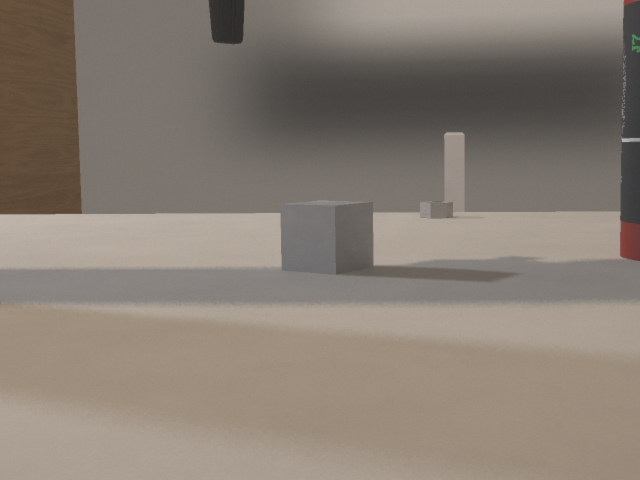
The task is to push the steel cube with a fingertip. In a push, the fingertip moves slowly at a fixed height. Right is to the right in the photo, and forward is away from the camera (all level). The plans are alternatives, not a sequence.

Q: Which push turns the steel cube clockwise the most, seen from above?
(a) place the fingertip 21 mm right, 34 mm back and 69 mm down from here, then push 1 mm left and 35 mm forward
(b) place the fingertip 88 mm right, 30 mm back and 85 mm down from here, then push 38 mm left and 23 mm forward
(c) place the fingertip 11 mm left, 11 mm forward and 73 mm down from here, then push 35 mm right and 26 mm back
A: (a)
